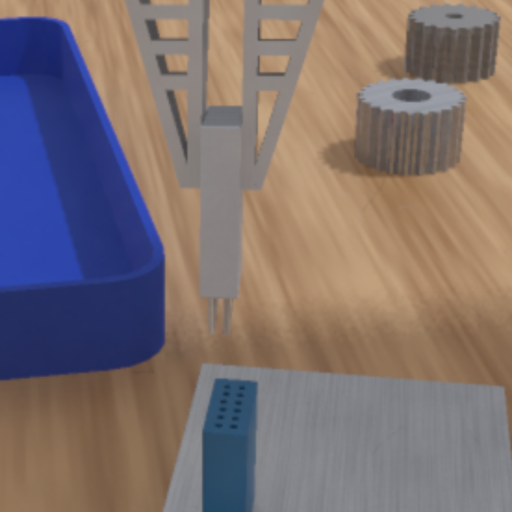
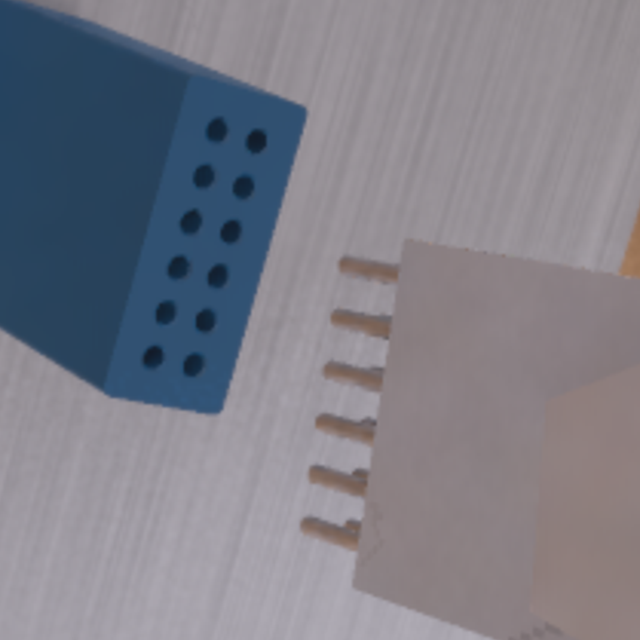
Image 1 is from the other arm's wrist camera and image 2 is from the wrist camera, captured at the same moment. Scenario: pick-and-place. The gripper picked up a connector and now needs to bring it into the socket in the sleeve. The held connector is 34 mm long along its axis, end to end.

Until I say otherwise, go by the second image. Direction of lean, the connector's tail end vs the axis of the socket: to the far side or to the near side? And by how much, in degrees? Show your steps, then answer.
Leading end at (349, 399)
10 mm back along its center line: (471, 431)
If it were straight, that would be at (465, 462)
The difference has a component of 8.3 px to the near side
At about 16.78 px/mm, that's 8.3 / 16.78 = 0.5 mm
Its tail end leans asin(0.5 / 10) = 3° that way, so its leading end points to the far side
So: near side, 3°
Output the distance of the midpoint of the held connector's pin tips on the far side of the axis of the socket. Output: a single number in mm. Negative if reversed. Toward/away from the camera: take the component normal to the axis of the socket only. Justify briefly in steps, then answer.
The second image: leading end at (349, 399), socket at (206, 250)
The first image: leading end at (220, 320), socket at (230, 405)
Let g be the gap along the axis, d the offset away from the second image's camera, and s the offset downward in the second image
s ≈ 3.3 mm
In the second image it looks 9.2 mm out along the axis: 0.54 g + 0.84 d - 0.02 s = 9.2
In the first image it looks 14.1 mm out along the axis: 0.85 g - 0.17 d - 0.5 s = 14.1
Solving: g = 18.4 mm, d = -0.8 mm
So: -0.8
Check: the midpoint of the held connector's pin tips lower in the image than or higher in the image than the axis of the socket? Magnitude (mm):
lower, 3.3 mm
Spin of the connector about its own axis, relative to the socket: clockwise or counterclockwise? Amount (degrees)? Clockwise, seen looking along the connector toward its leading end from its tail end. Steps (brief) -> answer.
Across its leading end, its midline runs from (330, 527) to (368, 269)
Matched to the socket, that would run from (322, 526) to (375, 270)
So it's rolled about 4° counterclockwise
So: counterclockwise, 4°
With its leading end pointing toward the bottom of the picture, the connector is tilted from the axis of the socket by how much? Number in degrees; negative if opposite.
+8
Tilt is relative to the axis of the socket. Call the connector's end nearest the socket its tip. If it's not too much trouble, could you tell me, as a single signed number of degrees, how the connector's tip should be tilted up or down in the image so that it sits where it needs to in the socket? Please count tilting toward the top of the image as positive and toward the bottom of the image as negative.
+8°
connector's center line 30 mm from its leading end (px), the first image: (223, 142)
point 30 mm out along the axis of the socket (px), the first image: (233, 249)
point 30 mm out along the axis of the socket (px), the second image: (532, 415)
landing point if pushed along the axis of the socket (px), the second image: (166, 299)
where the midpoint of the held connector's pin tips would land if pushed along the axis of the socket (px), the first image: (219, 414)
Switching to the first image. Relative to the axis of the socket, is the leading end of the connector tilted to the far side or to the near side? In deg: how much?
near side, 9°
